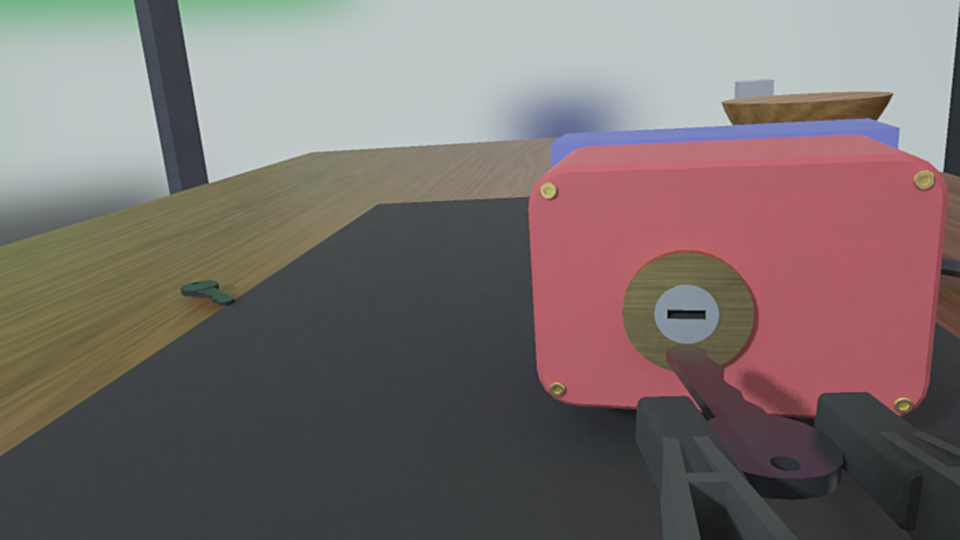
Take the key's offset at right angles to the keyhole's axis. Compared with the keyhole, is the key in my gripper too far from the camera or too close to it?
It's too close to the camera.

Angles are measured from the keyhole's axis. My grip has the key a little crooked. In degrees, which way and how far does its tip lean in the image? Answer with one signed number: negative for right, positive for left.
16°

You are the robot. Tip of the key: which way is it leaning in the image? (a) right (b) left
b

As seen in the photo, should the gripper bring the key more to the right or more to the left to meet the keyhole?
It should bring it more to the right.

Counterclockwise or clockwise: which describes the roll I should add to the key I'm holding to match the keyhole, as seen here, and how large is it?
Counterclockwise, 3°.
